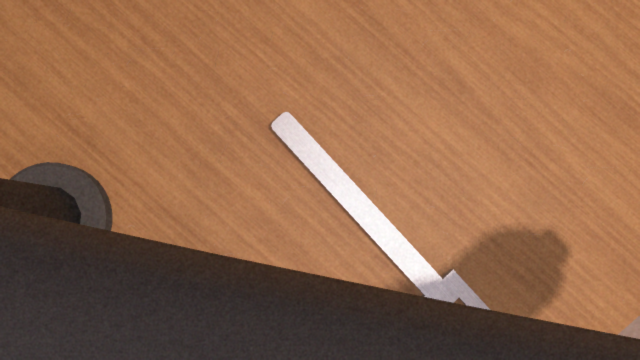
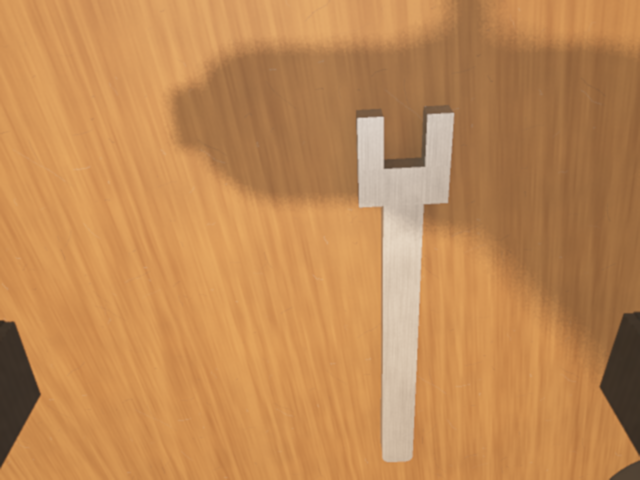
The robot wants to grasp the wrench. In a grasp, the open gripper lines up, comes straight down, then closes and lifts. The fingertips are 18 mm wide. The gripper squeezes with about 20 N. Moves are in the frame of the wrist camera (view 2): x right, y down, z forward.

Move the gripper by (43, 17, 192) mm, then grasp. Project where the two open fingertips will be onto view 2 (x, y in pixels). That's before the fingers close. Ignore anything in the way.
(300, 314) and (507, 312)

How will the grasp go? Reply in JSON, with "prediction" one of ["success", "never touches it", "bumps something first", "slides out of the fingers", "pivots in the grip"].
{"prediction": "never touches it"}
